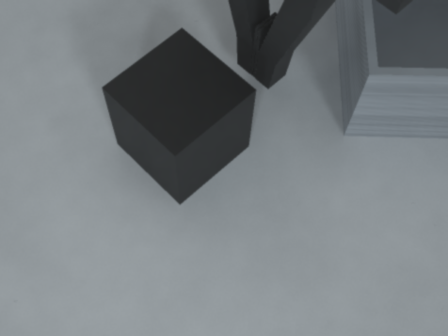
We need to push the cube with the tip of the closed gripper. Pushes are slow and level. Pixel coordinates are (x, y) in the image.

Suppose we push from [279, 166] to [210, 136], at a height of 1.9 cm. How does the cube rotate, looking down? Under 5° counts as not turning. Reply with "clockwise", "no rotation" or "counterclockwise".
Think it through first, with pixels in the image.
In the image, it goes mostly left.
The center of mass is at [180, 119]. Projected to the push's height, it's at [181, 124].
The push's line passes through the center of mass.
Pushing left, through the center of mass, slides it with almost no turn.
Answer: no rotation
